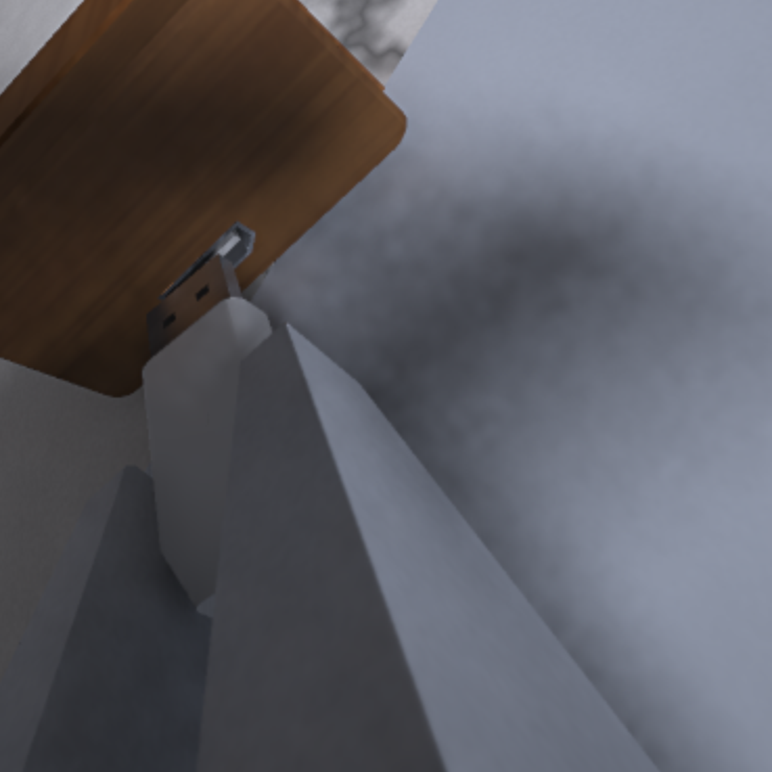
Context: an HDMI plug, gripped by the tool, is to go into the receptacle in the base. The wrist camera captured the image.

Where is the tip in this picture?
[192, 290]
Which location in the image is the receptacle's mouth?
[211, 268]
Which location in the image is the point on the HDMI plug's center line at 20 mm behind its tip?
[220, 422]
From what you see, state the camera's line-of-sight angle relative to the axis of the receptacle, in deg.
49°
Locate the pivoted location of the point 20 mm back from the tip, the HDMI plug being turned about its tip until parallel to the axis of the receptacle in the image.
[248, 421]
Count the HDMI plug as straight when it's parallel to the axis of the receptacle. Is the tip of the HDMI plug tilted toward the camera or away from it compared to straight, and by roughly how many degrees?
Away from the camera, 6°
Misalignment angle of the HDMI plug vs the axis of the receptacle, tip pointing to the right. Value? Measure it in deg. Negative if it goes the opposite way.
8
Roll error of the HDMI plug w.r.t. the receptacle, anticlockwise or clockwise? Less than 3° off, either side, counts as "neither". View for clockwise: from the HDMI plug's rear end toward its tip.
neither
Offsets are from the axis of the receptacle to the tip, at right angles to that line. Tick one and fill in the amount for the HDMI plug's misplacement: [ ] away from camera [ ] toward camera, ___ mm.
Away from camera, 1.3 mm
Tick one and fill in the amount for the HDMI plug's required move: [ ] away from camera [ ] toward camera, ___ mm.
Toward camera, 1.3 mm
